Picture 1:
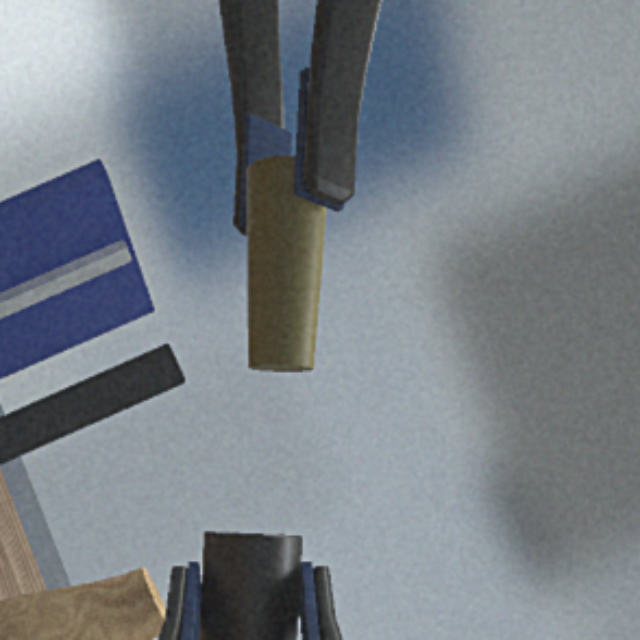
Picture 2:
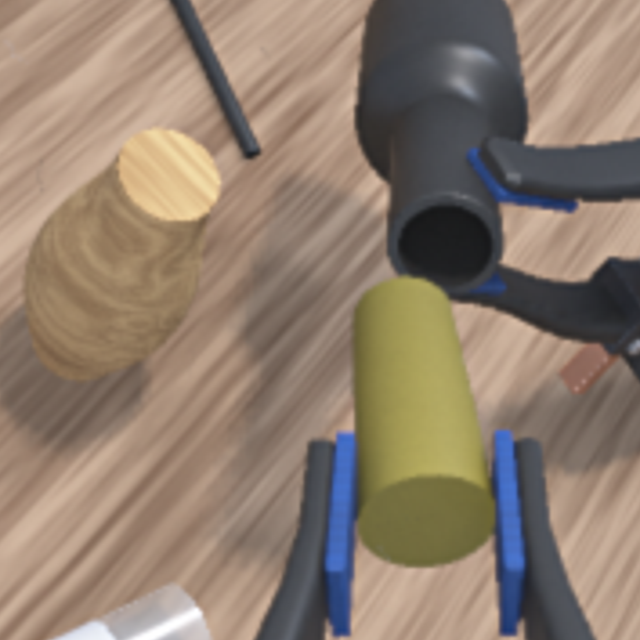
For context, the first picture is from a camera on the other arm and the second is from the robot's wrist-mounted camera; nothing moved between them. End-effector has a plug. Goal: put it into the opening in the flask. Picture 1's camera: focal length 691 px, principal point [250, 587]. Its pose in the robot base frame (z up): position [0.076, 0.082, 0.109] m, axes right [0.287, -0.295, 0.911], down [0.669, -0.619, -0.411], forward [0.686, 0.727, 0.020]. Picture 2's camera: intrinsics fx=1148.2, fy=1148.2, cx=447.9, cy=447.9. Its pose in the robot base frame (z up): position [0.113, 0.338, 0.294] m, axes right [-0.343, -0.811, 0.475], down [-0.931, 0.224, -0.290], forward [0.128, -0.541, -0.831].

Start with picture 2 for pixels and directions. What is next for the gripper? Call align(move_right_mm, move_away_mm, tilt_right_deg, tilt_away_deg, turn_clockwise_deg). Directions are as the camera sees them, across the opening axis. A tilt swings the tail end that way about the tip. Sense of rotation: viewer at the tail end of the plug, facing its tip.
align(7.7, 11.3, -5, -5, 0)

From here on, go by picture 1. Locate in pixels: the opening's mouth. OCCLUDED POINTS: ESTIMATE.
[253, 533]

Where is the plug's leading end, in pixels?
[280, 368]

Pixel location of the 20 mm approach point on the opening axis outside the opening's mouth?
[257, 447]

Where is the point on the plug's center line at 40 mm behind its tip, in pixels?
[287, 192]

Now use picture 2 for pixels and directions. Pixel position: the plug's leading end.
[402, 317]

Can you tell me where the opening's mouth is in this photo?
[445, 247]

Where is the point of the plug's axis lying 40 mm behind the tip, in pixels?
[425, 499]

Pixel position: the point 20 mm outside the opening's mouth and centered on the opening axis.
[447, 303]

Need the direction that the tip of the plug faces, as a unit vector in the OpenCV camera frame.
[-0.11, -0.71, 0.70]

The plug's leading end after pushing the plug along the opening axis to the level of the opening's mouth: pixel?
[405, 195]

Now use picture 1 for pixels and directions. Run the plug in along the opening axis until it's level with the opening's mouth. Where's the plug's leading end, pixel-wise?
[272, 534]
